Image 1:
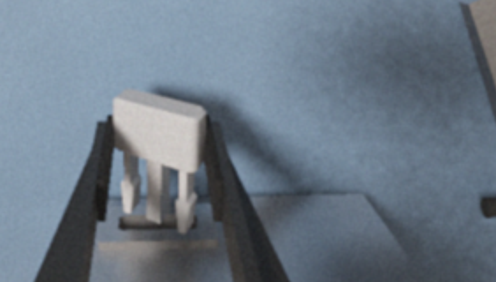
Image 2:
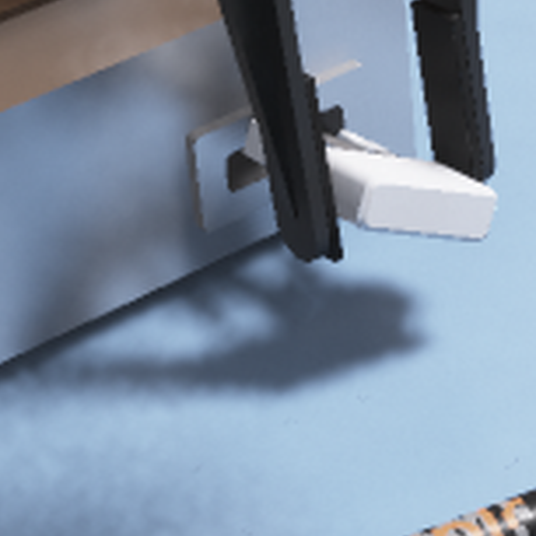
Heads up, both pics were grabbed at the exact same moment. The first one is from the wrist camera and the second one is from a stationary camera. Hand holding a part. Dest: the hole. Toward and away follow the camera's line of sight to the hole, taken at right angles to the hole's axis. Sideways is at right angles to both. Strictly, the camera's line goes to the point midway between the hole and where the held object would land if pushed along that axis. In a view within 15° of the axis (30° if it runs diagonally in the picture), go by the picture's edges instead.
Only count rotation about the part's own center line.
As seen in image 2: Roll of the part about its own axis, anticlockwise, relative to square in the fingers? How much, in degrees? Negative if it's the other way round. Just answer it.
-28
